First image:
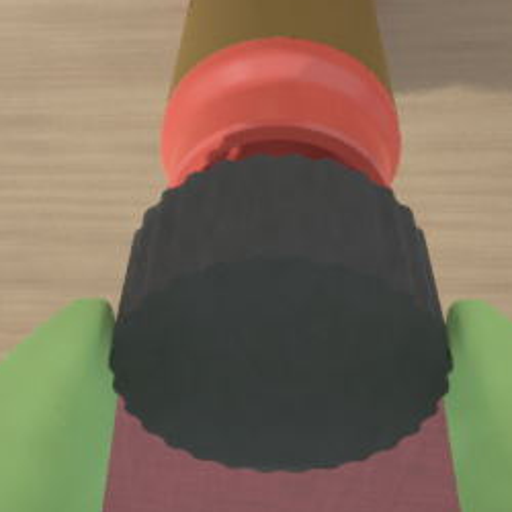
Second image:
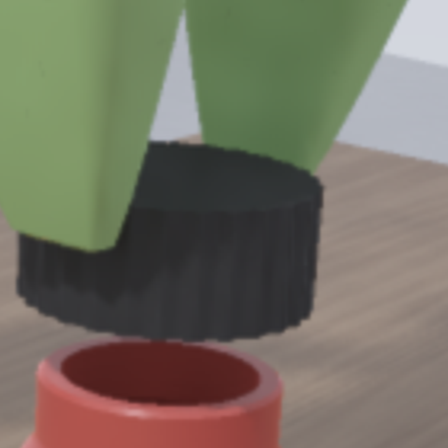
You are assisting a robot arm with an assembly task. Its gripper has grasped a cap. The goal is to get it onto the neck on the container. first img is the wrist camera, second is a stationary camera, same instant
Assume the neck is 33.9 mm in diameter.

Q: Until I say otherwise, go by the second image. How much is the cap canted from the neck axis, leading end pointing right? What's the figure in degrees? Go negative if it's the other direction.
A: -0.4
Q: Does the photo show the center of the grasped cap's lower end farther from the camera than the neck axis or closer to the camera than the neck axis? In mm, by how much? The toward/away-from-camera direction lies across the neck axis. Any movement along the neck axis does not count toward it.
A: closer, 0.1 mm
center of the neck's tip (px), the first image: (279, 214)
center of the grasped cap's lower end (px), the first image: (278, 269)
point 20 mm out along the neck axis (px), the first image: (278, 323)
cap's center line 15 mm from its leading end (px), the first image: (279, 363)
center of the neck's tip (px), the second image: (161, 372)
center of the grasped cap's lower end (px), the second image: (165, 297)
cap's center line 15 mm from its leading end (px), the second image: (172, 188)
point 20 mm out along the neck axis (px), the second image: (169, 230)
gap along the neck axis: 10.8 mm
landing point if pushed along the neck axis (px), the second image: (161, 372)
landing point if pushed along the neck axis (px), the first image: (278, 214)
